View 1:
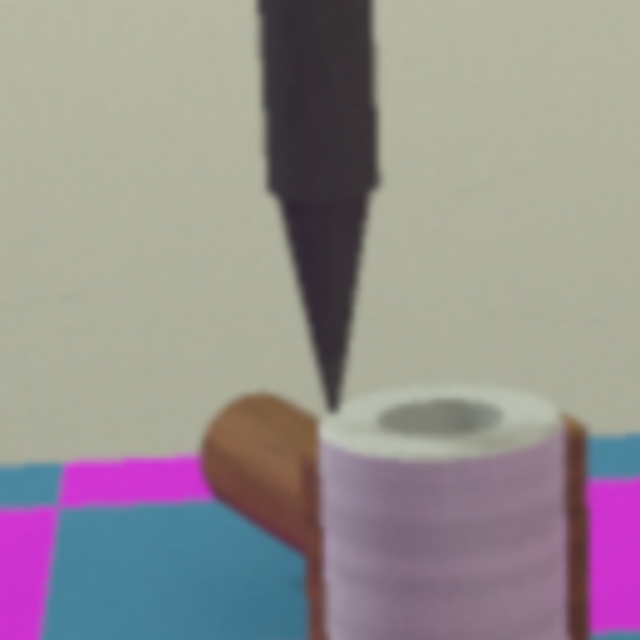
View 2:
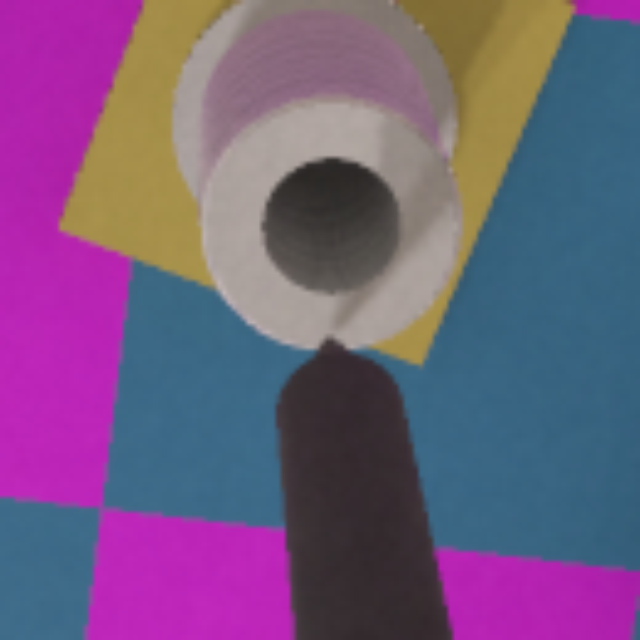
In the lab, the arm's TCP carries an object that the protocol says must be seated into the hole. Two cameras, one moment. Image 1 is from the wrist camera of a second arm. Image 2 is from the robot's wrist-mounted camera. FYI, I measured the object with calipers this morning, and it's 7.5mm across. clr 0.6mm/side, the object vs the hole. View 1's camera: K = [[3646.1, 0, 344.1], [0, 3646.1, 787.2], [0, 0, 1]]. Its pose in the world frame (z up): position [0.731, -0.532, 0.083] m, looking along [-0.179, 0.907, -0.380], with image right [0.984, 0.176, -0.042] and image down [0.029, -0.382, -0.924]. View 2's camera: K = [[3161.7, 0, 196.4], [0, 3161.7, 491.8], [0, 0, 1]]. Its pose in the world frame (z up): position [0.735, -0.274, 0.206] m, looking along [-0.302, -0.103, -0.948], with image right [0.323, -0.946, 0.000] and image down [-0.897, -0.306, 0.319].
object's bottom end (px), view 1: (333, 413)
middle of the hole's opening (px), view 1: (440, 417)
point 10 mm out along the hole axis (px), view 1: (435, 273)
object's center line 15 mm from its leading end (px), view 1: (323, 193)
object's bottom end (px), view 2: (329, 342)
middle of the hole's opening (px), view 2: (331, 226)
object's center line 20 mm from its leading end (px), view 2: (343, 438)
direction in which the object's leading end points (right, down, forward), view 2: [0.00, -0.32, 0.95]
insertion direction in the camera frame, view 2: [0.00, -0.32, 0.95]
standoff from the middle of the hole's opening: 1 mm
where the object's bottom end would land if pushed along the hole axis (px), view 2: (329, 338)
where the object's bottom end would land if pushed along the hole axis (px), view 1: (334, 426)
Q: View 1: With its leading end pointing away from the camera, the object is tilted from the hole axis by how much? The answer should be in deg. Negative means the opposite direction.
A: 0
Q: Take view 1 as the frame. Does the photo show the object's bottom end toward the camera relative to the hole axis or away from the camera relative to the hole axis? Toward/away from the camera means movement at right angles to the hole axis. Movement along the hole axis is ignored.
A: toward
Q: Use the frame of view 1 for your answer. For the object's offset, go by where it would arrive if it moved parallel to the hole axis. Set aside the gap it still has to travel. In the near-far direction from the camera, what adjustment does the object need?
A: Move it farther from the camera.
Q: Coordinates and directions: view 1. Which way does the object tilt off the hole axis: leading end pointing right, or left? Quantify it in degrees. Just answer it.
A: 0°
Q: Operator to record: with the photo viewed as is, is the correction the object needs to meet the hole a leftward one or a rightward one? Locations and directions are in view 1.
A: Rightward
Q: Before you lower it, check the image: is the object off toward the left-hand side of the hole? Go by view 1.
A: Yes
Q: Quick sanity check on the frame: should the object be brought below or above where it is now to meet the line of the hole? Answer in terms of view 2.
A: Above
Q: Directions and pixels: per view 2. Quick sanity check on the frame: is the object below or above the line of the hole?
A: Below
